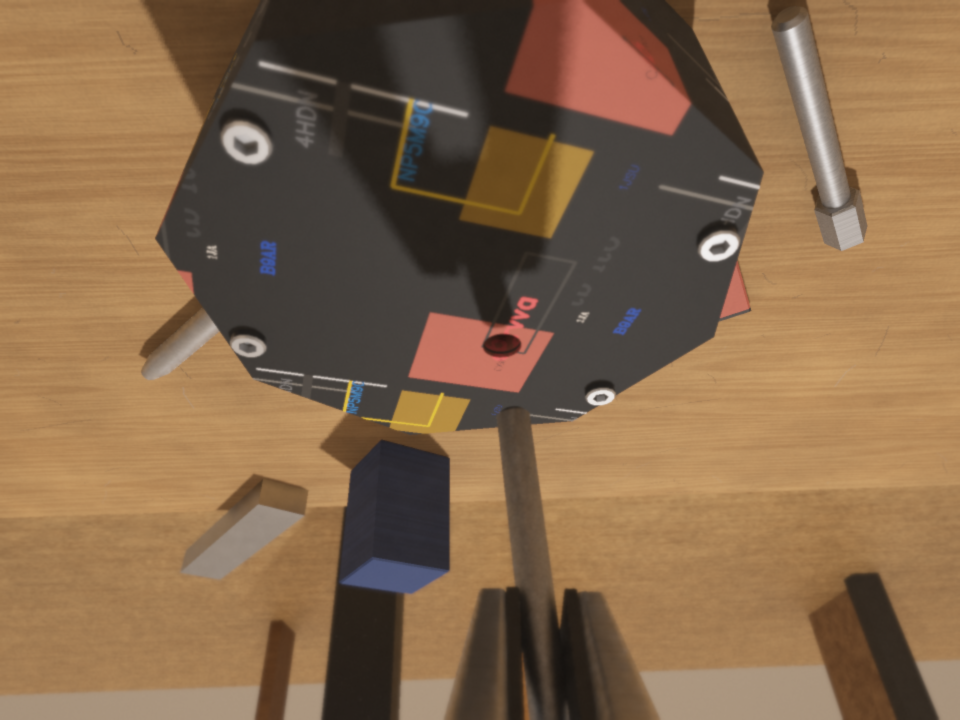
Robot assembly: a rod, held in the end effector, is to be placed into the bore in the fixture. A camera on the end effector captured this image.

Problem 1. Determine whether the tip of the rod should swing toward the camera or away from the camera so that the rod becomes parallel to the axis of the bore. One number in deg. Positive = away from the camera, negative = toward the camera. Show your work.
If it were straight, the rod would be seen about 58° from end-on
It's seen about 65° from end-on
Its rear end leans 65 - 58 = 7° away from the camera, so its tip points toward the camera
Final answer: 7
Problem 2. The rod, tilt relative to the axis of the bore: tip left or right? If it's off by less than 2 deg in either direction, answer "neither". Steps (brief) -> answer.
Tip at (512, 410)
30 mm back along its center line: (534, 587)
If it were straight, that would be at (525, 582)
The difference has a component of 9.1 px right
At about 6.65 px/mm, that's 9.1 / 6.65 = 1.4 mm
Its rear end leans asin(1.4 / 30) = 3° that way, so its tip points left
Final answer: Left
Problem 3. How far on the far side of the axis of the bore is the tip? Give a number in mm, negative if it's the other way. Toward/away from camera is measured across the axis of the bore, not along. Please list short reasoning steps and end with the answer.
Tip at (512, 410), bore at (502, 345)
Gap along the axis ≈ 14.6 mm
Pushed straight in, it lands at (507, 346)
Its miss has a component of 0.7 px away from the camera
Scale that way ≈ 3.24 px/mm
Offset = 0.7 / 3.24 = 0.2 mm
Final answer: 0.2
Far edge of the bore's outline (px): (503, 357)
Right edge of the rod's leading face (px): (523, 409)
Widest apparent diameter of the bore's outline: 39 px
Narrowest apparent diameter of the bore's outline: 24 px
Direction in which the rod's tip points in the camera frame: [-0.09, -0.86, 0.50]
